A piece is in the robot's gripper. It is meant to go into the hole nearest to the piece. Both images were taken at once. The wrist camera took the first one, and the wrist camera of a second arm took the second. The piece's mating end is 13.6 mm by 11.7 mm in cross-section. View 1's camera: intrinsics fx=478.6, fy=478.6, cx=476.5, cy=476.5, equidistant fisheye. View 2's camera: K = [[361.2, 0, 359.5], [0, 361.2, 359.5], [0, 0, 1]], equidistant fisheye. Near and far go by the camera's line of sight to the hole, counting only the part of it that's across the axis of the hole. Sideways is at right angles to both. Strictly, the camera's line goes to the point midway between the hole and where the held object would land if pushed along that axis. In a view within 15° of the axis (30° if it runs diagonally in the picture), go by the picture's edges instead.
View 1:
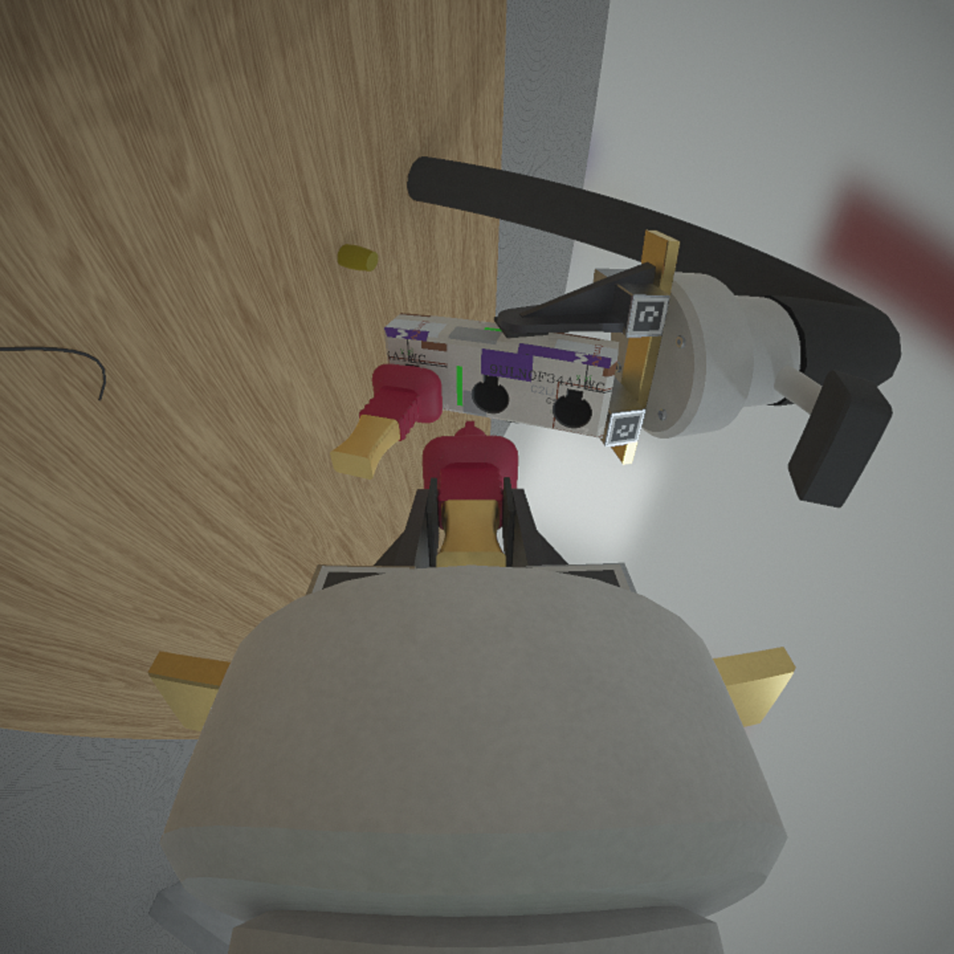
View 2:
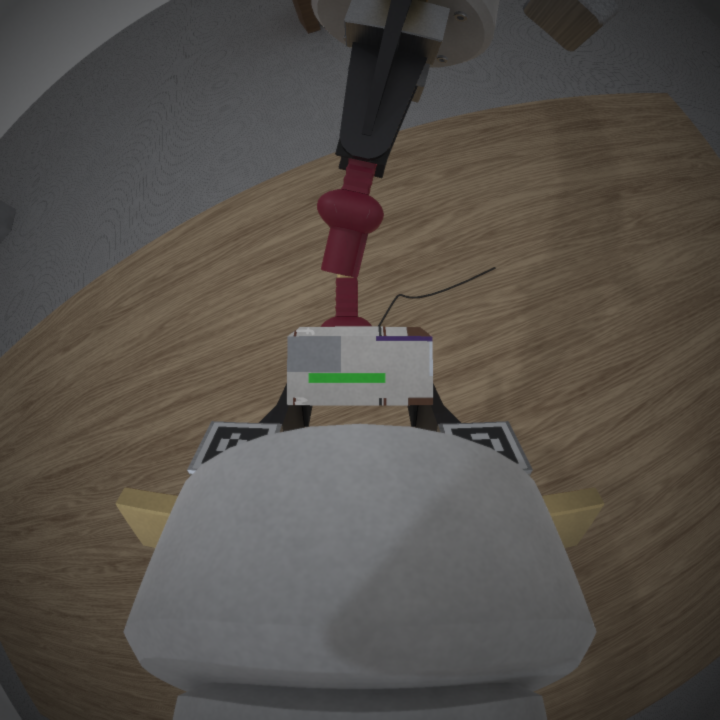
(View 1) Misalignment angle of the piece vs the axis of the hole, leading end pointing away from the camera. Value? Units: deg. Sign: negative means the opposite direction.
19
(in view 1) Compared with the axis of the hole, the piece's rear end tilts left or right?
right
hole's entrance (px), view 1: (490, 397)
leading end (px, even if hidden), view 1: (470, 441)
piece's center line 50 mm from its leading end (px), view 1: (470, 525)
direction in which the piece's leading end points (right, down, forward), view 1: [-0.01, -0.47, 0.88]
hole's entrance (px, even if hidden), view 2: (343, 342)
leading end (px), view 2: (336, 273)
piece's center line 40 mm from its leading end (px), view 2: (362, 166)
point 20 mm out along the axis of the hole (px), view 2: (344, 286)
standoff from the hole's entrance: 24.7 mm
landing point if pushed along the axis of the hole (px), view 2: (335, 342)
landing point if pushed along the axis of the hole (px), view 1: (490, 403)
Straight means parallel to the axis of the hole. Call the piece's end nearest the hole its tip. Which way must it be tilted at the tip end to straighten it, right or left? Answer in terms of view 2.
right
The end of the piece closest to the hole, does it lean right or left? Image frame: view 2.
It leans left.
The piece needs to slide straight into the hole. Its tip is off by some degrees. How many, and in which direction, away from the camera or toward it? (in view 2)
18 degrees, away from the camera.
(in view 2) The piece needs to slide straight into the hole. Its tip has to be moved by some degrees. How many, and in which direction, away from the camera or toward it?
18 degrees, toward the camera.
